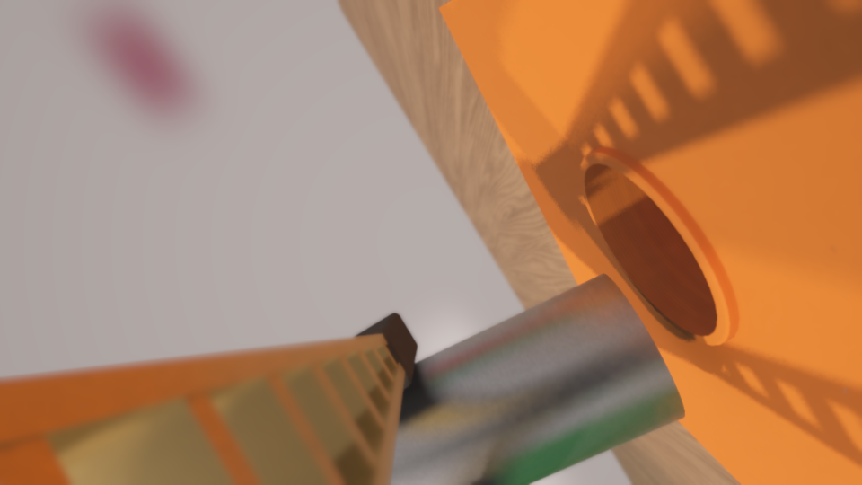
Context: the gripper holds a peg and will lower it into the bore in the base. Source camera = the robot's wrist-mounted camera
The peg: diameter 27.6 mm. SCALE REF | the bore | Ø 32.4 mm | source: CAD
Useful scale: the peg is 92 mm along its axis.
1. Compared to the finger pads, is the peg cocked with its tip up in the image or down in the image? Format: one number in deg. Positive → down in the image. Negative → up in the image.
5
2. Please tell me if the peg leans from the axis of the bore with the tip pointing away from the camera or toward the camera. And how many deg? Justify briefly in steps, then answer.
If it were straight, the peg would be seen about 78° from end-on
It's seen about 82° from end-on
Its tail end leans 82 - 78 = 4° away from the camera, so its tip points toward the camera
Final answer: Toward, 4°
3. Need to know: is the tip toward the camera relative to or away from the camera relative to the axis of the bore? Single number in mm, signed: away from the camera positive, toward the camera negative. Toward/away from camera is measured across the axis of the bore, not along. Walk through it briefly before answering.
Tip at (640, 342), bore at (643, 249)
Gap along the axis ≈ 6.5 mm
Pushed straight in, it lands at (670, 324)
Its miss has a component of 21.5 px away from the camera
Scale that way ≈ 1.78 px/mm
Offset = 21.5 / 1.78 = 12.1 mm
Final answer: 12.1
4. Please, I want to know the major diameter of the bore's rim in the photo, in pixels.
206 px
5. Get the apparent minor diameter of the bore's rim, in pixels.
66 px
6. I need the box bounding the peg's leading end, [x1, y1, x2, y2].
[601, 273, 685, 417]
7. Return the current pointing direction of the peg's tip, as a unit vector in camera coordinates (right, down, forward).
[0.89, -0.45, -0.12]
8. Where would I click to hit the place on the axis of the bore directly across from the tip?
(609, 270)
